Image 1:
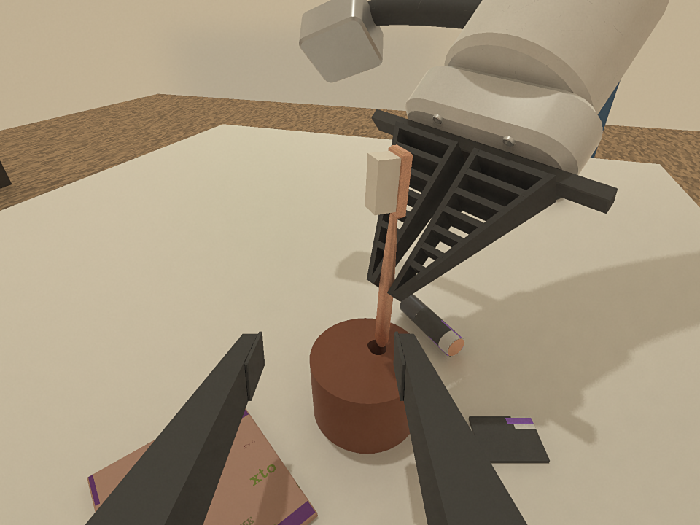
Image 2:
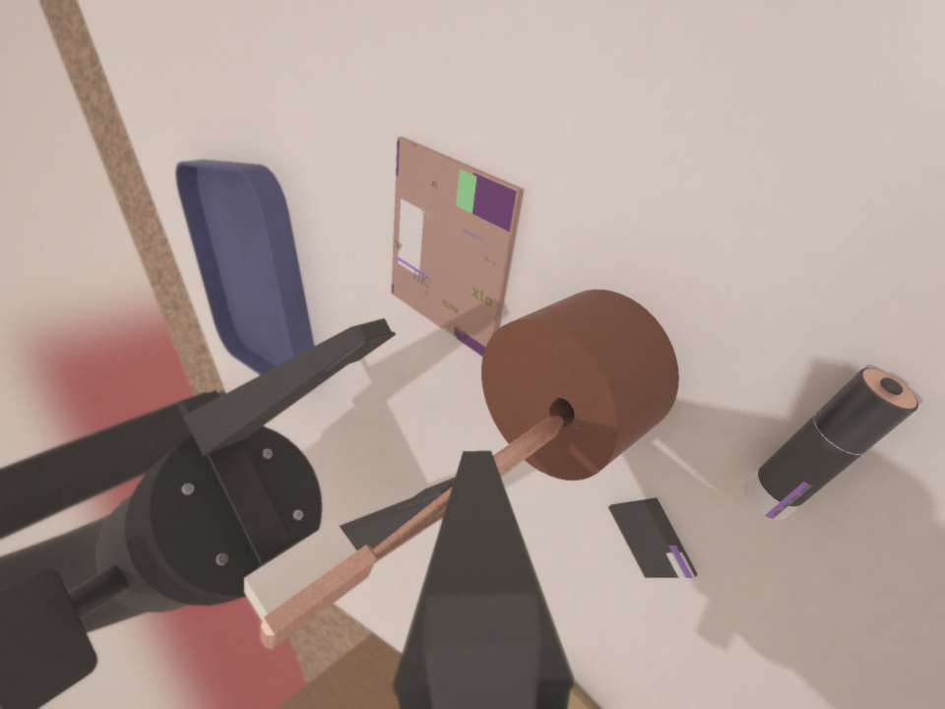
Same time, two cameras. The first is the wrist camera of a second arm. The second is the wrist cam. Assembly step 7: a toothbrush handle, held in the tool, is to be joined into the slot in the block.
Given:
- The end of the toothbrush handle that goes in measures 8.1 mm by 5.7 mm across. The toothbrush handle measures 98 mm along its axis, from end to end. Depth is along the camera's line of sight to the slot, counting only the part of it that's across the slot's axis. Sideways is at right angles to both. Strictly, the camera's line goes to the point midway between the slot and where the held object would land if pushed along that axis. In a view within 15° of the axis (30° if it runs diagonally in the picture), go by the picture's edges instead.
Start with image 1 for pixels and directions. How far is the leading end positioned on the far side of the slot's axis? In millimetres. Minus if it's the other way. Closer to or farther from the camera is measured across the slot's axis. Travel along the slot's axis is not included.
-0.2
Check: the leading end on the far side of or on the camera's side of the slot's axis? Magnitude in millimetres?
camera's side, 0.2 mm
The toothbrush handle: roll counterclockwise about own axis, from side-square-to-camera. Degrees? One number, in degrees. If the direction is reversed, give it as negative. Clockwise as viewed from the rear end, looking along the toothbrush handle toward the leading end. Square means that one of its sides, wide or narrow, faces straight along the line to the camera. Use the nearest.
31
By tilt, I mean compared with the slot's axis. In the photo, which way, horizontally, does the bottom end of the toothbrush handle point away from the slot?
Left
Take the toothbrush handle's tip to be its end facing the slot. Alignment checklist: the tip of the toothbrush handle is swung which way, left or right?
left
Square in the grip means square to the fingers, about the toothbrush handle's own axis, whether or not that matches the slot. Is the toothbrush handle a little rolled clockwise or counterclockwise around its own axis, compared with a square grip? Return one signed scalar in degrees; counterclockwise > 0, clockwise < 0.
-23
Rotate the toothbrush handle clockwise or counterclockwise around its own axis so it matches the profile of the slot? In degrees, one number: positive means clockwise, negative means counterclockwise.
1
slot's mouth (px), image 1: [376, 347]
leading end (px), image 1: [380, 343]
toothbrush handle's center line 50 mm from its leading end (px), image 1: [389, 259]
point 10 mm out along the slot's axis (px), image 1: [377, 332]
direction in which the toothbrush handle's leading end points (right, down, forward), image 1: [-0.03, 0.84, 0.54]
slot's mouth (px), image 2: [561, 412]
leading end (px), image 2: [558, 421]
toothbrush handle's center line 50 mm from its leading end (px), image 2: [440, 508]
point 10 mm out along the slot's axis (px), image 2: [541, 425]
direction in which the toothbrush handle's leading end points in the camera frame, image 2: [0.69, -0.36, 0.63]
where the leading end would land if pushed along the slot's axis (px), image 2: [563, 418]
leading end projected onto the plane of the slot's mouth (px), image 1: [380, 347]
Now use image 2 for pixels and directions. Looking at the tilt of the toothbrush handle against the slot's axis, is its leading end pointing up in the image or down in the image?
up
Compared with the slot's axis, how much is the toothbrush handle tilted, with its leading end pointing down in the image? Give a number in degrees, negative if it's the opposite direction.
-2
